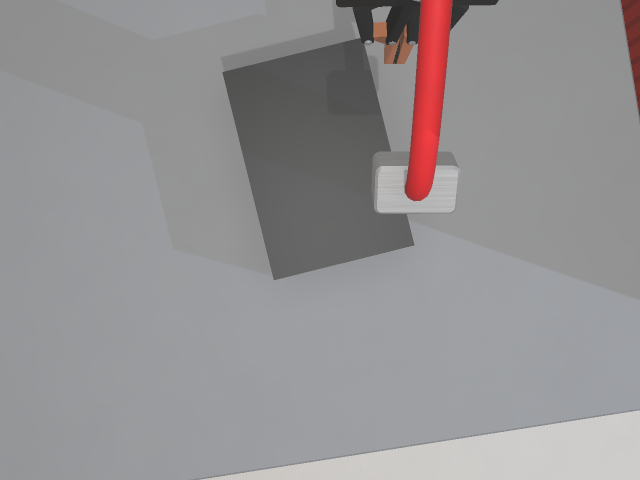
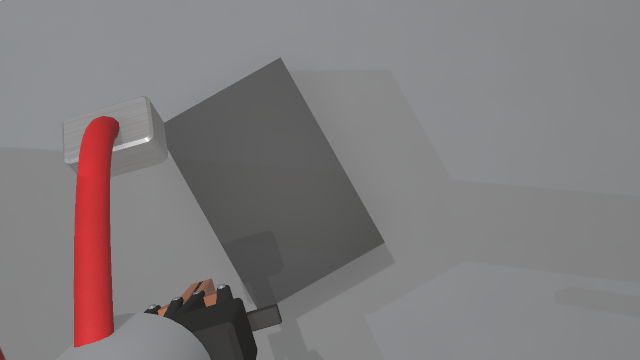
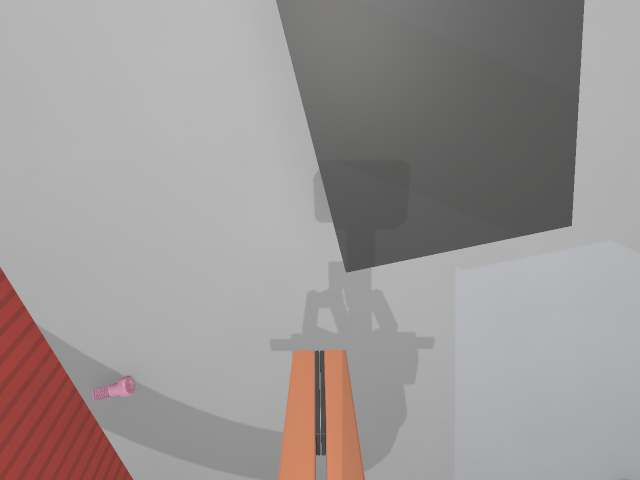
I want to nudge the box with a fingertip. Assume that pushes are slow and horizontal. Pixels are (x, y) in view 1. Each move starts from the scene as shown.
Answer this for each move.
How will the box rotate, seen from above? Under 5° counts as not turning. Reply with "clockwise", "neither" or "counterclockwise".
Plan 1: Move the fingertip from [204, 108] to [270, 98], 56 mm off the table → clockwise
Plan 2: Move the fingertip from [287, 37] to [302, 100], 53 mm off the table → neither
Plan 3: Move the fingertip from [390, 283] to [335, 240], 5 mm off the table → clockwise
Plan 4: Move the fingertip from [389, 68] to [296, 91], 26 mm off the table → counterclockwise
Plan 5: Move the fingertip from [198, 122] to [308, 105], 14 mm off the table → clockwise
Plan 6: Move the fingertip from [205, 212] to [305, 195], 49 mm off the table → counterclockwise
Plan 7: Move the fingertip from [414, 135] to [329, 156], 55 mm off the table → neither
